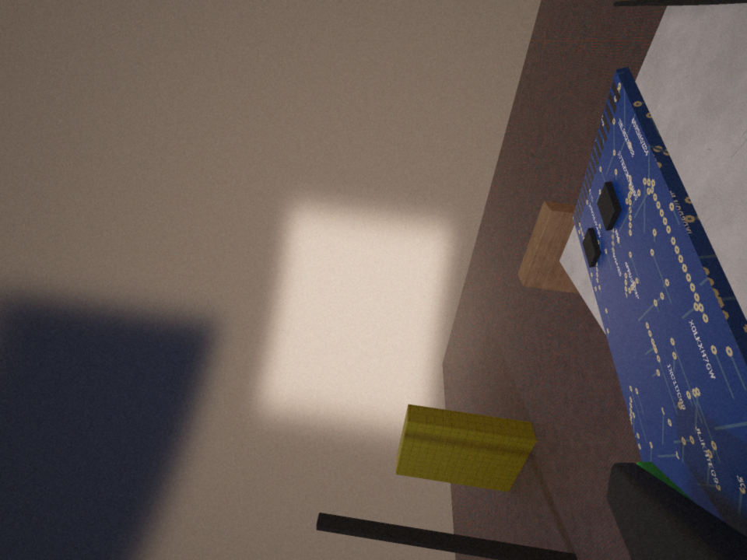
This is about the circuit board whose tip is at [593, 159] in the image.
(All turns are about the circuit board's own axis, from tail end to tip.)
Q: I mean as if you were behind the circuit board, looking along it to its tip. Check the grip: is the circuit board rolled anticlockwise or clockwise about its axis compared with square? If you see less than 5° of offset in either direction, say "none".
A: anticlockwise
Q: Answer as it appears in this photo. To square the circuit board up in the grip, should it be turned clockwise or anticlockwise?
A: clockwise
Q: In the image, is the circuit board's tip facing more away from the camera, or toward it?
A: away
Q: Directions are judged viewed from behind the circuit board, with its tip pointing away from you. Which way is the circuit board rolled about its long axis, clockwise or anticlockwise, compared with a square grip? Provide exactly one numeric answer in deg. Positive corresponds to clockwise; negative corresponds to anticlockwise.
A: -18
